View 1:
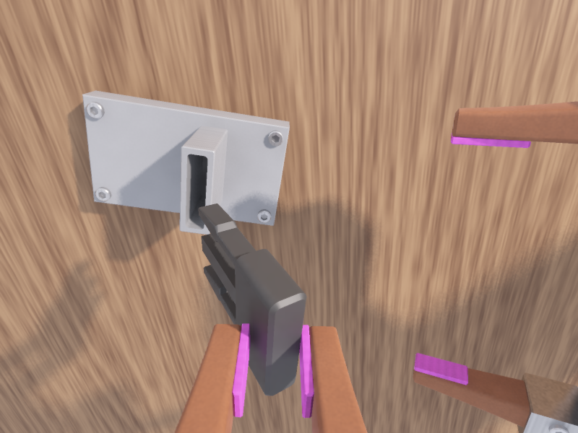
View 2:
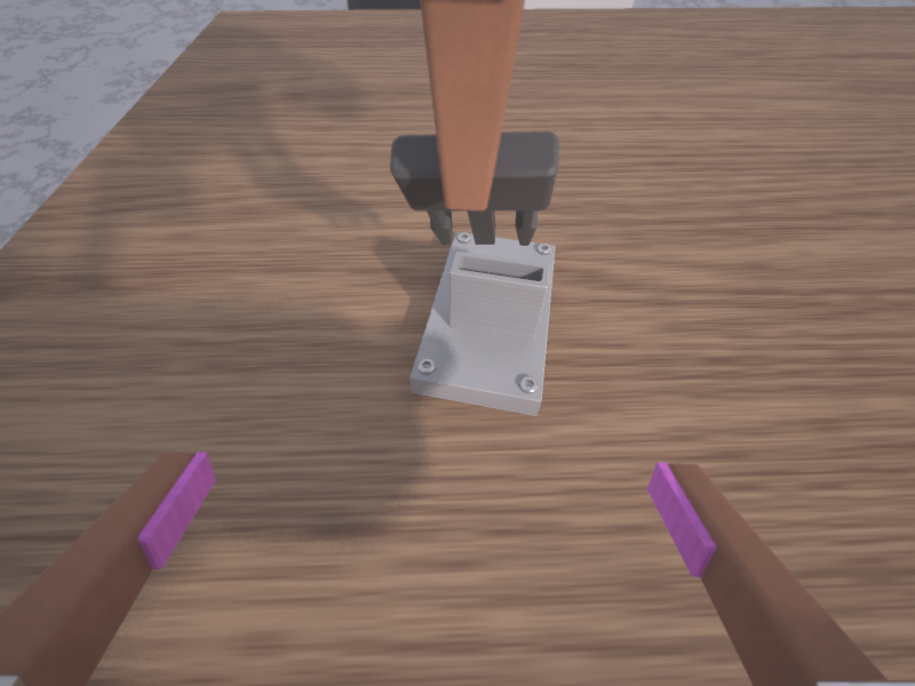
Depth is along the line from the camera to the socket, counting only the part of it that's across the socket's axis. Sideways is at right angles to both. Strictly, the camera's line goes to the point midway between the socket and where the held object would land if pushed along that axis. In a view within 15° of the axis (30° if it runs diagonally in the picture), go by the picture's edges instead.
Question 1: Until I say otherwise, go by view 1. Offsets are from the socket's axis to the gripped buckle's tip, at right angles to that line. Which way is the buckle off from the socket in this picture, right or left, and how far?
Right, 11.3 mm
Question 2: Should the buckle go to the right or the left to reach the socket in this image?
The left
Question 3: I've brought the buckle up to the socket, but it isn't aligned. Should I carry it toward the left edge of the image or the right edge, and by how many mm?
The left edge, 11.3 mm
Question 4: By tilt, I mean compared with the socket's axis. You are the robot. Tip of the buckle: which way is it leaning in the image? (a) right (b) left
b
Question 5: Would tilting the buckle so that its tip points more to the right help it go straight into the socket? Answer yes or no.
yes
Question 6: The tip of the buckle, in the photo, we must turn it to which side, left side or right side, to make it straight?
right
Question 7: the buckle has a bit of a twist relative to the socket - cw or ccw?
ccw
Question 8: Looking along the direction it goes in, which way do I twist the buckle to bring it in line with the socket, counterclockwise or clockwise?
Twist it 7° clockwise.
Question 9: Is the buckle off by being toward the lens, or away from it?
Away from the lens, 1.8 mm.
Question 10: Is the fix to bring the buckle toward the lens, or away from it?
Toward the lens, 1.8 mm.
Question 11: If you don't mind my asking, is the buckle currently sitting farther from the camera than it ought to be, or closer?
farther
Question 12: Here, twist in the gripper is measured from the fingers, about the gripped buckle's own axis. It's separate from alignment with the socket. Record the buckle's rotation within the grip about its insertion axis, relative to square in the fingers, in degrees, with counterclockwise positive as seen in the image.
-2°
